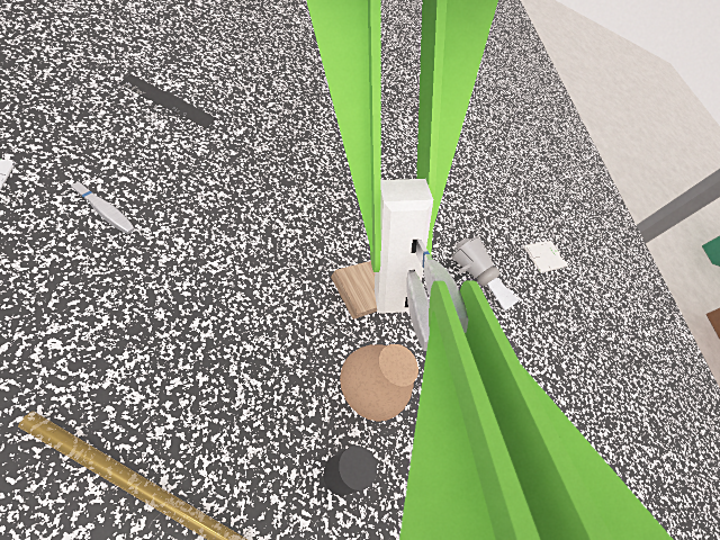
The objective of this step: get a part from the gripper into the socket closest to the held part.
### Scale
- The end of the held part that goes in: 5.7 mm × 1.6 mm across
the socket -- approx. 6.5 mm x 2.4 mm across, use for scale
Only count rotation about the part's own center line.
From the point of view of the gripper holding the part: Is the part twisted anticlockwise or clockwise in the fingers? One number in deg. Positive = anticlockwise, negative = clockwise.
0
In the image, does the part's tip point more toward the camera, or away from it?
away
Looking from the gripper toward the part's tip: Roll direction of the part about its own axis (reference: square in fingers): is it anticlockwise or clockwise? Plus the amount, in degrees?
0°
